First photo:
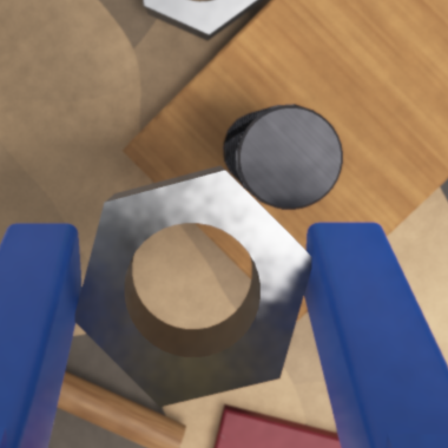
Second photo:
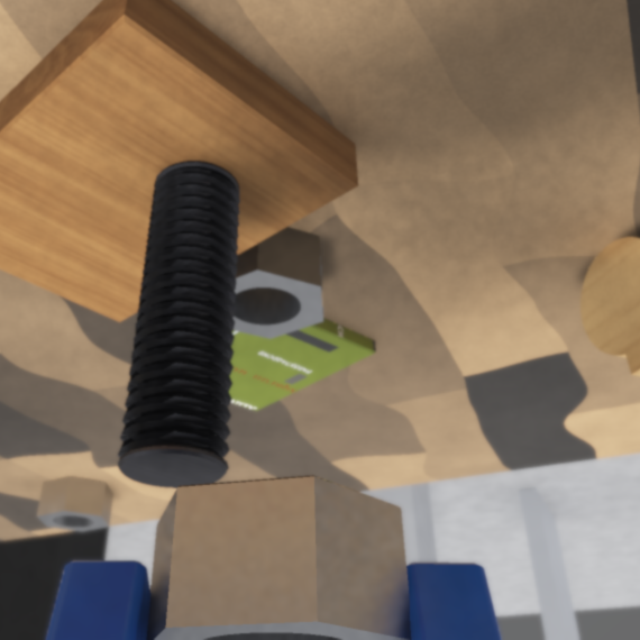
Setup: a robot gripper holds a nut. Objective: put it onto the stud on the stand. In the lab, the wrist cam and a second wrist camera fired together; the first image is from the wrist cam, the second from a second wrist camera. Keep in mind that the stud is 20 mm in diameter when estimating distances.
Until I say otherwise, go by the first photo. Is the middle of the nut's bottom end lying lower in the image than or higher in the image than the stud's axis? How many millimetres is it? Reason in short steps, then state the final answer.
Leading end at (191, 270), stud at (290, 157)
Gap along the axis ≈ 12.6 mm
Pushed straight on, it lands at (191, 258)
Its miss has a component of 101.1 px down in the image
Scale that way ≈ 5.4 px/mm
Offset = 101.1 / 5.4 = 18.7 mm
So: lower, 18.7 mm
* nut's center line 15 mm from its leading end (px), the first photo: (192, 287)
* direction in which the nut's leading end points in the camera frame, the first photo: [0.08, -0.06, 1.00]
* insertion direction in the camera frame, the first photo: [0.08, -0.06, 1.00]
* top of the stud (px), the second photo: (172, 471)
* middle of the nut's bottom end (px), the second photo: (275, 514)
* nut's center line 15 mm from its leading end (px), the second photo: (274, 628)
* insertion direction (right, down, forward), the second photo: [0.00, -0.81, 0.59]
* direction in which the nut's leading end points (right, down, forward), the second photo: [0.00, -0.81, 0.59]
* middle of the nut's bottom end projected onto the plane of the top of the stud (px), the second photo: (275, 432)
